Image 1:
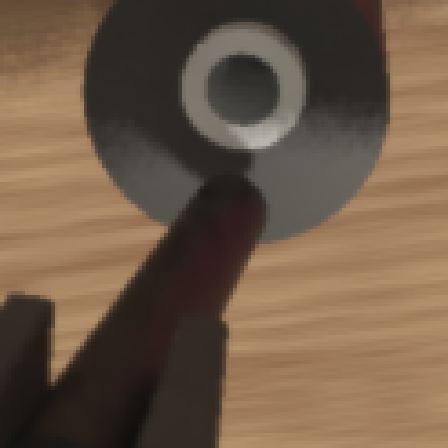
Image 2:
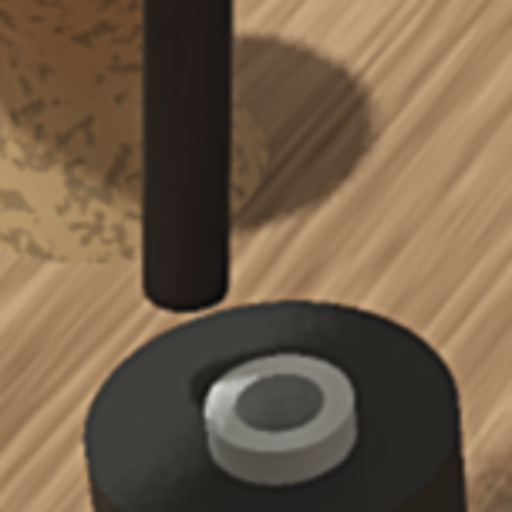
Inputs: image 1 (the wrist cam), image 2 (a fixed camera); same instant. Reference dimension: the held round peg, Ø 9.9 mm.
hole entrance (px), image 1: [242, 90]
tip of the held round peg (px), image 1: [229, 211]
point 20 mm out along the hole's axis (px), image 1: [224, 136]
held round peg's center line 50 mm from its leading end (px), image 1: [116, 397]
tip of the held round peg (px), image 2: [186, 286]
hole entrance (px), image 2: [279, 402]
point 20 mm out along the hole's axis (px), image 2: [265, 262]
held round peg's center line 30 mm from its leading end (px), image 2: [187, 67]
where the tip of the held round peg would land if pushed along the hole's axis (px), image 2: [194, 361]
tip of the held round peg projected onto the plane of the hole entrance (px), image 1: [239, 181]

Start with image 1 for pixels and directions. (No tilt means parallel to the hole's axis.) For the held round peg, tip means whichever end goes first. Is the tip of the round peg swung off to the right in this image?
Yes.

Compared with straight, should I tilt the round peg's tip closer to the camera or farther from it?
Closer to the camera.

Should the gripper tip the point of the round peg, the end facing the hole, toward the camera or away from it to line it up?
Toward the camera

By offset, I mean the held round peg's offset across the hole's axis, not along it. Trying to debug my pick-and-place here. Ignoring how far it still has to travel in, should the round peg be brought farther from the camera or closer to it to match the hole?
Closer

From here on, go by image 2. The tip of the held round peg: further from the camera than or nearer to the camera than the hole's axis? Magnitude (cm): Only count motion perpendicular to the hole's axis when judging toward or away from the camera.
further, 0.93 cm
